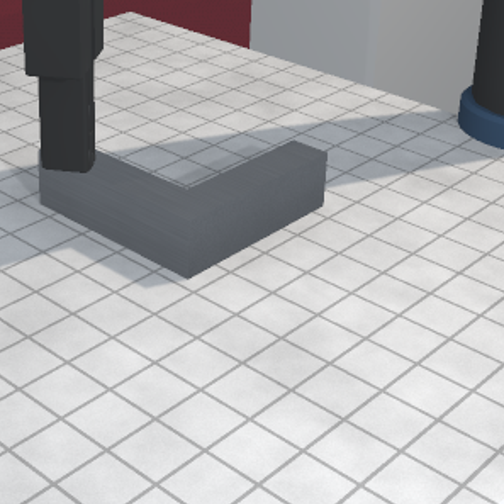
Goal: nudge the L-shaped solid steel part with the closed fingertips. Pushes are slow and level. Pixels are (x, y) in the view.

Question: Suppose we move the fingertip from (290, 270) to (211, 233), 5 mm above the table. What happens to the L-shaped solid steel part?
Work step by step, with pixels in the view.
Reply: In the view, it goes mostly left.
The center of mass is at (183, 201). Projected to the push's height, it's at (183, 221).
The push's line passes through the center of mass.
Pushing left, through the center of mass, slides it with almost no turn.
Answer: It slides along with almost no turn.
